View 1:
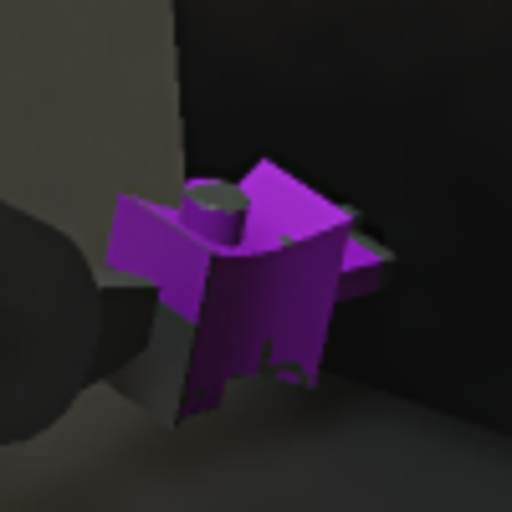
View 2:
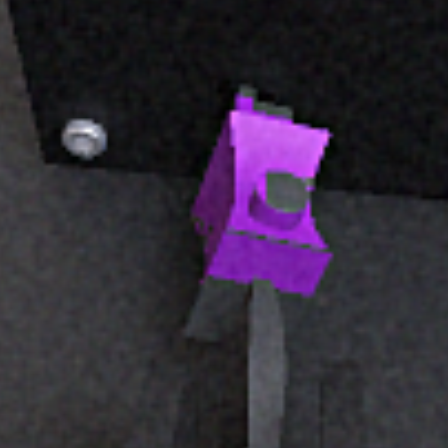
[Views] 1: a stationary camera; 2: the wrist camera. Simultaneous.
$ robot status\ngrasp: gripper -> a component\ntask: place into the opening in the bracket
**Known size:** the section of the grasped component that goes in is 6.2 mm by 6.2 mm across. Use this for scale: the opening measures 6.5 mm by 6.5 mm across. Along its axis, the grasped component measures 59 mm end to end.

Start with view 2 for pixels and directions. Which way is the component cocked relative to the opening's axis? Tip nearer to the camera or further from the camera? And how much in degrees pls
4 degrees further
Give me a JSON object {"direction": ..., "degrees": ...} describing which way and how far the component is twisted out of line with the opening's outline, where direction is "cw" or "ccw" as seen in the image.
{"direction": "cw", "degrees": 18}
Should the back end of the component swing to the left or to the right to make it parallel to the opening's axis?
Left
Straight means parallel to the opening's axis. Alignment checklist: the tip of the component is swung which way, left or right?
left
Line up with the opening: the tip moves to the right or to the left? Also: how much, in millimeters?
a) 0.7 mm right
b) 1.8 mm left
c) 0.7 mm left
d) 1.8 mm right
b
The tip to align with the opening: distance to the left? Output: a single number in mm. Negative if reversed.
1.8
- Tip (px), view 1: [367, 254]
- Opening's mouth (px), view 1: [358, 239]
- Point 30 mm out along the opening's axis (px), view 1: [58, 315]
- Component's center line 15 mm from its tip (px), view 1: [237, 288]
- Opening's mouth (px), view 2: [243, 101]
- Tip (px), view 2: [259, 111]
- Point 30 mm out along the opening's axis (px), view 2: [197, 334]
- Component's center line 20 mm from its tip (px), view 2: [255, 257]
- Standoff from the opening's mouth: 0.5 mm
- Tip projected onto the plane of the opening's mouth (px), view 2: [260, 108]
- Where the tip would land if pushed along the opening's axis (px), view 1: [372, 253]
